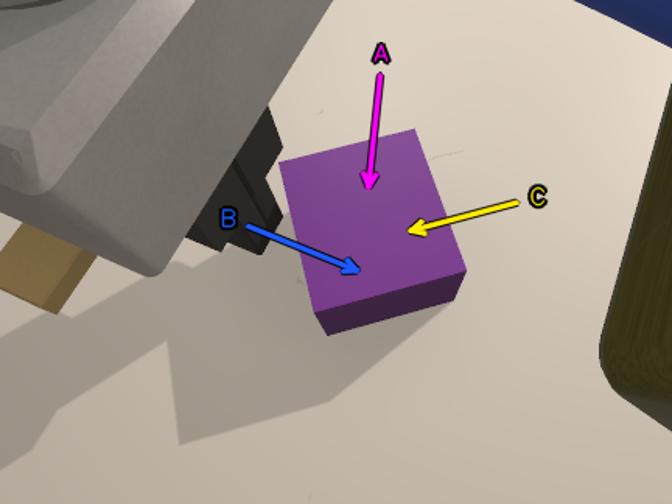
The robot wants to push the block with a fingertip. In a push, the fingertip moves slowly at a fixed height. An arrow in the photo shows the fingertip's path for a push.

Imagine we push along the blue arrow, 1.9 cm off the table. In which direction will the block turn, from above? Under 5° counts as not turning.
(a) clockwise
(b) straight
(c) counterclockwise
c
